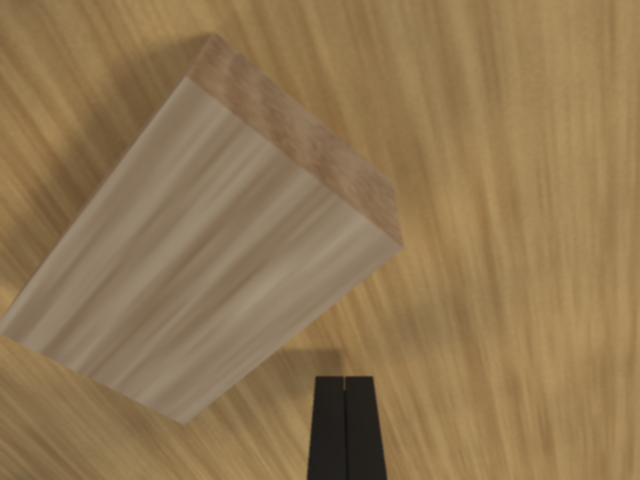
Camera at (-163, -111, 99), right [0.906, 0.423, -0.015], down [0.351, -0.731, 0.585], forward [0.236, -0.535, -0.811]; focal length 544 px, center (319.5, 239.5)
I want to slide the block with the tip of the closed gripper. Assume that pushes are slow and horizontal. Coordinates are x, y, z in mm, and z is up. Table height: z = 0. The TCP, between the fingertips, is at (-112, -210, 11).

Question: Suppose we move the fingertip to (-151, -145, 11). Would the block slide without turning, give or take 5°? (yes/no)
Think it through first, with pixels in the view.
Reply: The push goes from (344, 396) to (309, 109).
In the view, it goes mostly up.
The center of mass is at (197, 254).
The push's line passes right of the center of mass.
Pushing up, right of the center of mass, turns it counterclockwise.
Answer: no
